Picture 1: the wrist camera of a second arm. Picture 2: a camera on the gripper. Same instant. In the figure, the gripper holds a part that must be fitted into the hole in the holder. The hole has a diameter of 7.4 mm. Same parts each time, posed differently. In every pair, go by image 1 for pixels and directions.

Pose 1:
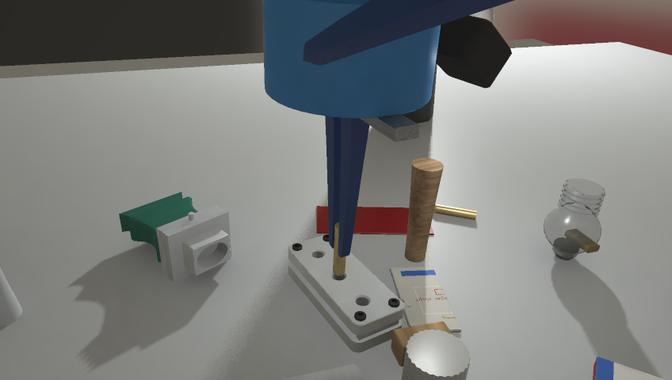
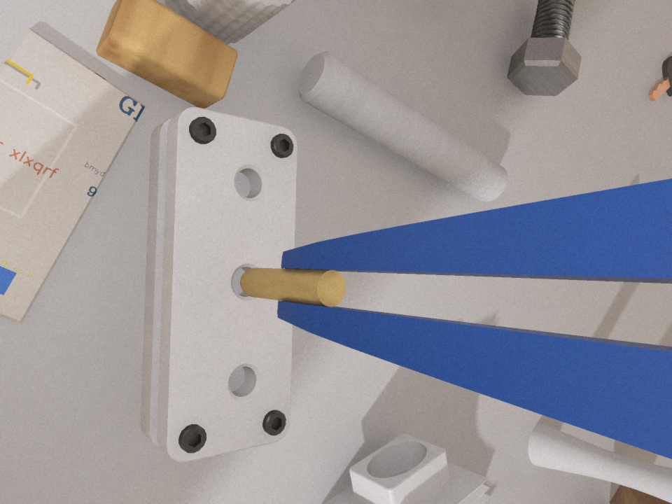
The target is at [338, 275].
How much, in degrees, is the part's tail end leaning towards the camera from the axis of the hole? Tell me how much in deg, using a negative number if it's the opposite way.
0
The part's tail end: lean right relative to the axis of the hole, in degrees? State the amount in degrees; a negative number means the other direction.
0
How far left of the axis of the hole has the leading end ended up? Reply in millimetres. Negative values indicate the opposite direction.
0.0
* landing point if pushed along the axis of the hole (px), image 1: [338, 275]

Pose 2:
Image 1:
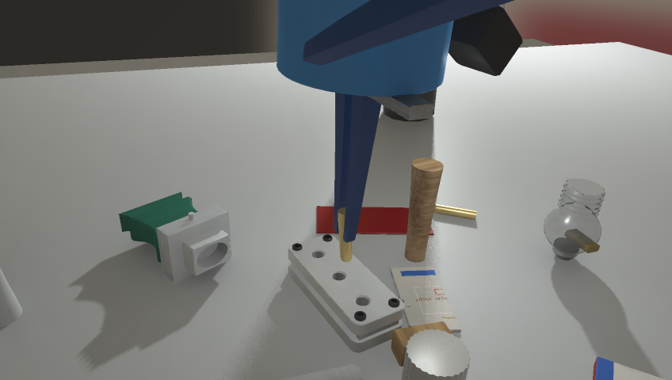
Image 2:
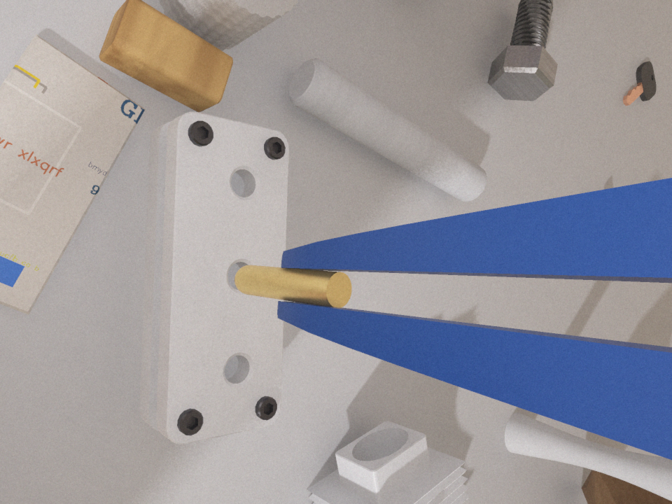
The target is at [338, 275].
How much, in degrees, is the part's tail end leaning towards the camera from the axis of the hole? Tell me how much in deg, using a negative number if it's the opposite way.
+2
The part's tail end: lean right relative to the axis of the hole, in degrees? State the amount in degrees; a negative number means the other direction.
-5
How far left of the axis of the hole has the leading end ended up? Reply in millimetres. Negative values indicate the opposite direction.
-3.9
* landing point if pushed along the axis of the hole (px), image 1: [345, 272]

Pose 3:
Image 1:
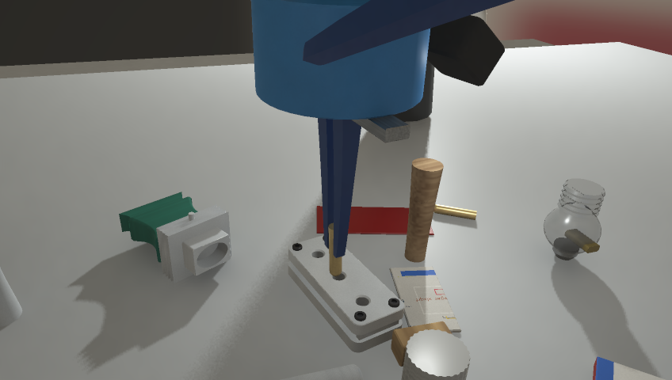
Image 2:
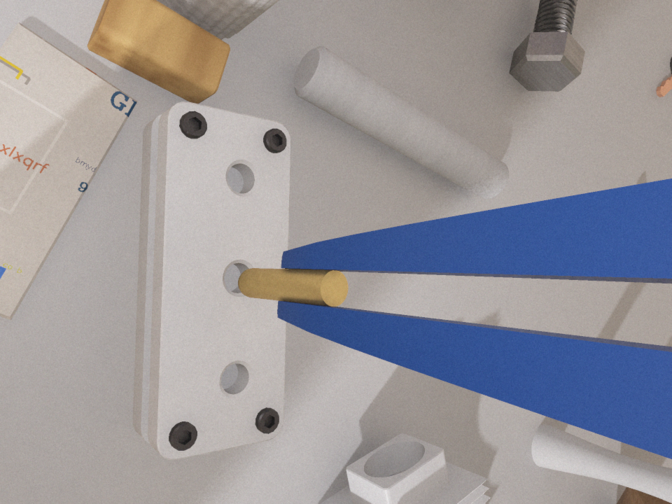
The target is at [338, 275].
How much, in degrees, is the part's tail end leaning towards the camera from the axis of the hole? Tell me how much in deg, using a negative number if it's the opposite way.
+2
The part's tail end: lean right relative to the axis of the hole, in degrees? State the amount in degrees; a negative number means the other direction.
-3
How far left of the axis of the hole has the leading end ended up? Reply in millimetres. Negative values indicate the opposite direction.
+1.8
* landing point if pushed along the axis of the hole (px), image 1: [335, 275]

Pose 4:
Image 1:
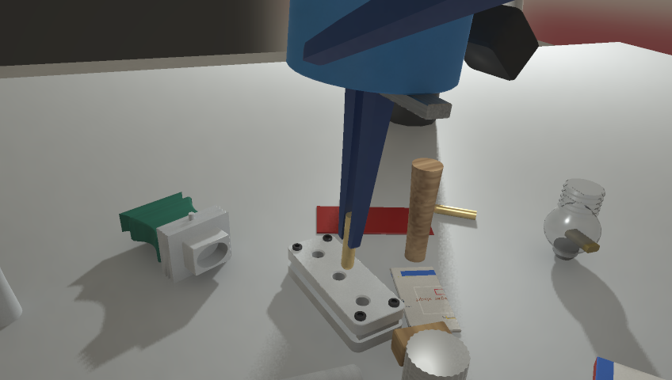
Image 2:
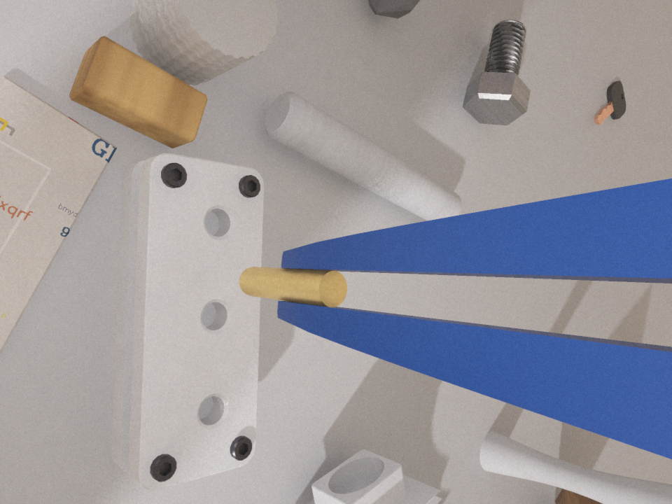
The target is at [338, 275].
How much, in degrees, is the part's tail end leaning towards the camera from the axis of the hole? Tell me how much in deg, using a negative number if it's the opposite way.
-2
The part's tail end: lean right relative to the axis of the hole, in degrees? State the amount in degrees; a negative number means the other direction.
+2
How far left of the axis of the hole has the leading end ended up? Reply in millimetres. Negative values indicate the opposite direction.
-4.3
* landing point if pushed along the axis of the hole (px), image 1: [345, 285]
